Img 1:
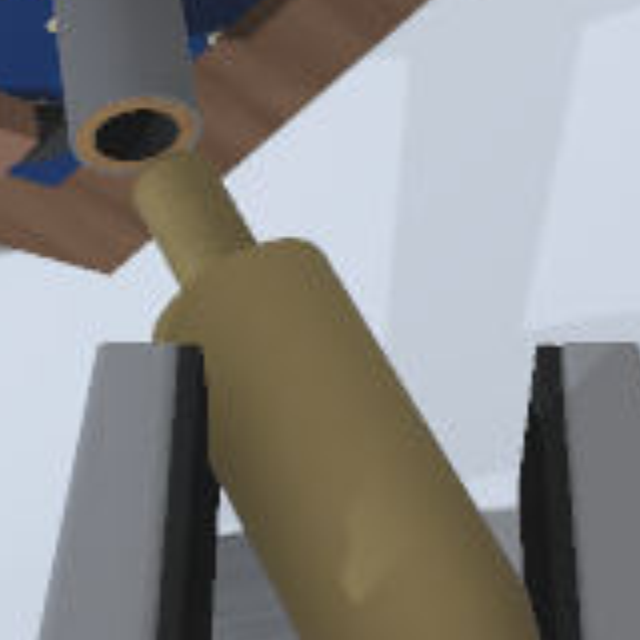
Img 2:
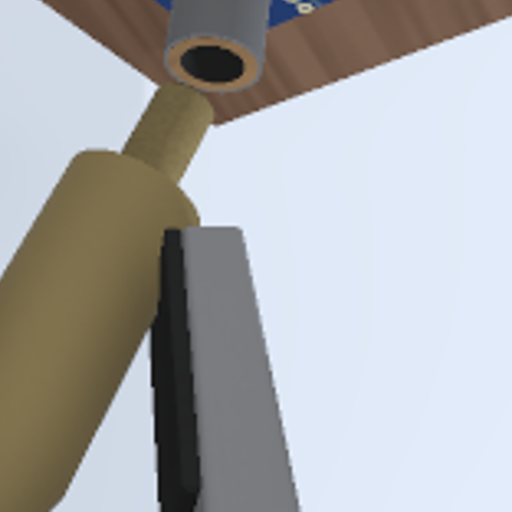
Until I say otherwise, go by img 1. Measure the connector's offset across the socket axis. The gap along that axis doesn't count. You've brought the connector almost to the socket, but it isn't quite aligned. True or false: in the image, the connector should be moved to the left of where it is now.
True
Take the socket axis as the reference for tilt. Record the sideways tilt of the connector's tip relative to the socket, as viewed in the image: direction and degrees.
Left, 17°
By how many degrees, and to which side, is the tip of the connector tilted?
17° to the left
